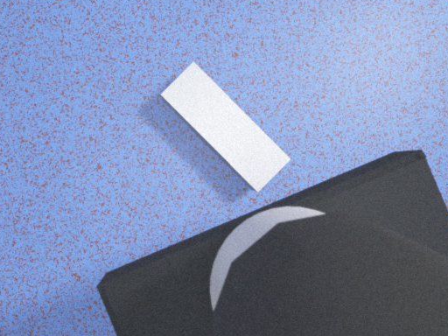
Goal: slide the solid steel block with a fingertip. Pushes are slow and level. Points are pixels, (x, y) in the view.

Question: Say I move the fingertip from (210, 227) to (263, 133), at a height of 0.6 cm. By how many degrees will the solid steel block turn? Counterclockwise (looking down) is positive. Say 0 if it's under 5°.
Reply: 49

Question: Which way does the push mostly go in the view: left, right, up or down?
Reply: up
